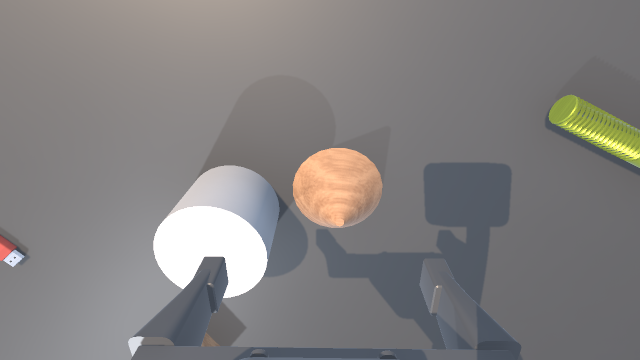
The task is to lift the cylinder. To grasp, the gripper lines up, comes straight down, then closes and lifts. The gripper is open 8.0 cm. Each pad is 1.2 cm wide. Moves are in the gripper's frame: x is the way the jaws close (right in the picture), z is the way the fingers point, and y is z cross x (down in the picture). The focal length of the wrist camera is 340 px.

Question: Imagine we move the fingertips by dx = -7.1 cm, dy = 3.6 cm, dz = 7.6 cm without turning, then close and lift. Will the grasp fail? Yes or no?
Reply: No
